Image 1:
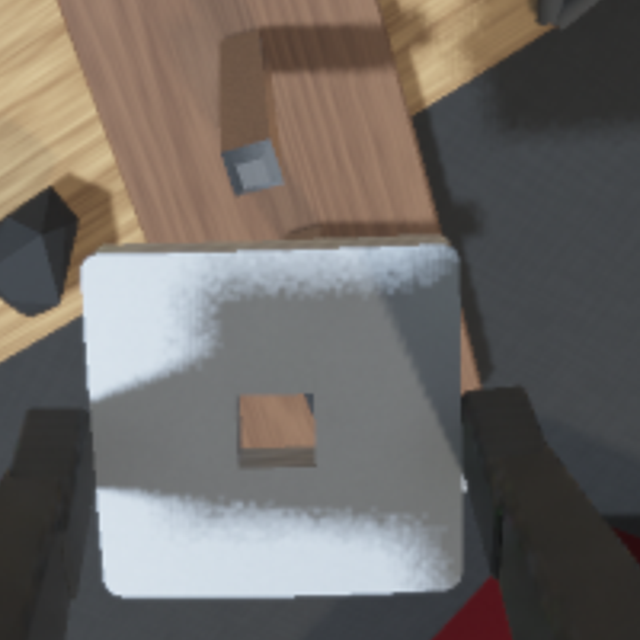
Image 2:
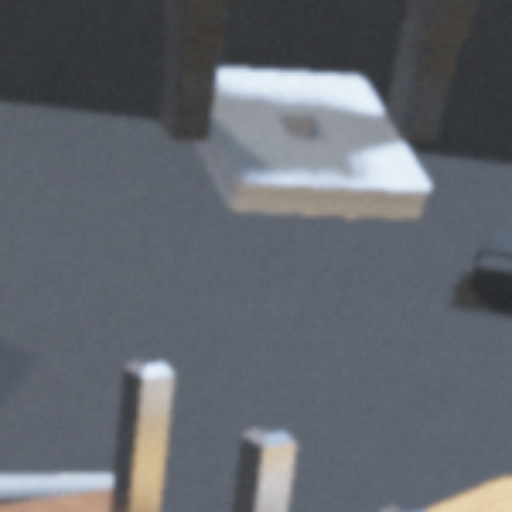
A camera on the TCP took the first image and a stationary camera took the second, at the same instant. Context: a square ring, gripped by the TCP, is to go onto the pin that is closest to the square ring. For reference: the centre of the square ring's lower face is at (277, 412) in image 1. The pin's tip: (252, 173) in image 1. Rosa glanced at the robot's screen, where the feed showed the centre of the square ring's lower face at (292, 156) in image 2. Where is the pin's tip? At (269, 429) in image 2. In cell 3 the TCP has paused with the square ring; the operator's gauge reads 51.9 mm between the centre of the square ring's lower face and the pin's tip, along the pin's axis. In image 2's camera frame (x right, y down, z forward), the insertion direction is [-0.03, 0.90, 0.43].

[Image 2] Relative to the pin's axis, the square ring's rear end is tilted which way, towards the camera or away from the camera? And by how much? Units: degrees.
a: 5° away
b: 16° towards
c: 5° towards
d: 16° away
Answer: b
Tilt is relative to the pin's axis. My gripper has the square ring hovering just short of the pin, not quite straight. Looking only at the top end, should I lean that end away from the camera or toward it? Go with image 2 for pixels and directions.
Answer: Away from the camera.
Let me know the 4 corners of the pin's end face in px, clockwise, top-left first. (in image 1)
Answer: (235, 165), (262, 158), (269, 181), (243, 188)
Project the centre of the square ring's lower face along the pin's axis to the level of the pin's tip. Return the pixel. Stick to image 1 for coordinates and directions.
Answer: (260, 191)
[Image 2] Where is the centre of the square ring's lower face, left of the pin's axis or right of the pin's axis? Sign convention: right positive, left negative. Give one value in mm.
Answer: -2.0
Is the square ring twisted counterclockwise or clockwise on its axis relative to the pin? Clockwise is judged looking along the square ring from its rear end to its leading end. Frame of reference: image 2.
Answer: clockwise
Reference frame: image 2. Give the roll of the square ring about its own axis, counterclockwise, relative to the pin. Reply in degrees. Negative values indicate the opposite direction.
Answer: -14
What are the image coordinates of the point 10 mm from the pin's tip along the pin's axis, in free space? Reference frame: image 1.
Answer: (255, 206)
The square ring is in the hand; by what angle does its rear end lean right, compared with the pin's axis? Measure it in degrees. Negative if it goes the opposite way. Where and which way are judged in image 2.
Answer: 12
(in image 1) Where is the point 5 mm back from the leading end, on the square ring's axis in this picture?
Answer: (276, 427)
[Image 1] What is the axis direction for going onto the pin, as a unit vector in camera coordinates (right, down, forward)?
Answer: [-0.06, -0.33, 0.94]
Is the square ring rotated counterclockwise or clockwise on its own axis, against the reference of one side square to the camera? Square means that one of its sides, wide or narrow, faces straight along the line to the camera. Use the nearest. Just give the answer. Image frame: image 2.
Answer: counterclockwise
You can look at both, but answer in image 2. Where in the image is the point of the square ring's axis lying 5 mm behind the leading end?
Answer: (301, 133)
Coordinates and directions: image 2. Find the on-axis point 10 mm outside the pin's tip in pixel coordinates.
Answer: (275, 380)
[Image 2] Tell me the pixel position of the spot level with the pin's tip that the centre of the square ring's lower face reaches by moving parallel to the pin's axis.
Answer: (259, 424)
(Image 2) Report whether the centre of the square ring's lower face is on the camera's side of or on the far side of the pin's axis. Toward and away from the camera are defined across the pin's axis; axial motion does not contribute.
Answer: far side
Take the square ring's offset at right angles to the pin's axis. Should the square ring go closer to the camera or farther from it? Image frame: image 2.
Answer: Closer
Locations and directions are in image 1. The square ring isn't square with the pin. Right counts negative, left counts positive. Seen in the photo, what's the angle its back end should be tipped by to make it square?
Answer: -4°
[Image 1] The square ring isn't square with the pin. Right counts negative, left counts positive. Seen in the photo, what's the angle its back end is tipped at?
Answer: 4°
